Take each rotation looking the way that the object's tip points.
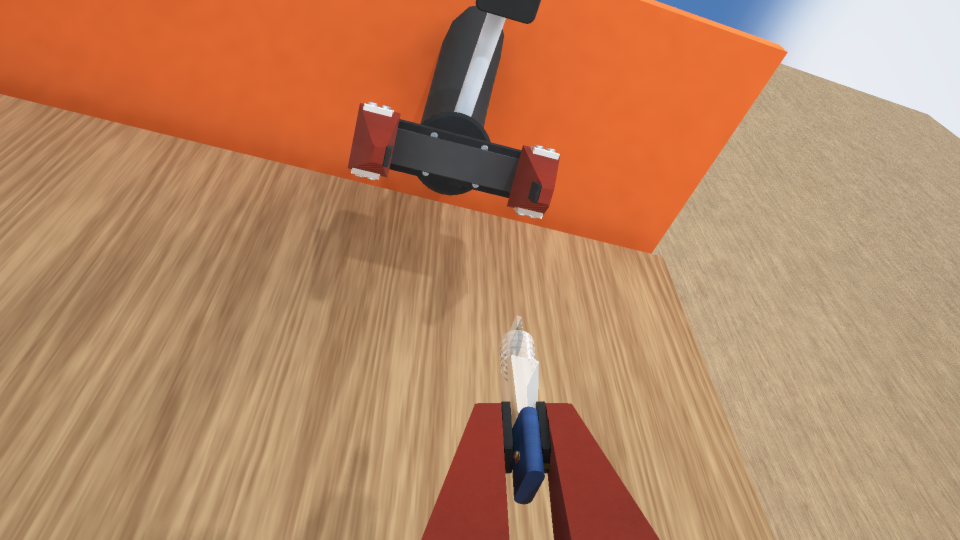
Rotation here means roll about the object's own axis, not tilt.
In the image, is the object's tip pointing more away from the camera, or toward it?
away
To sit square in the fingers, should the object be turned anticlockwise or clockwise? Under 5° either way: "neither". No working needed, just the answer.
anticlockwise
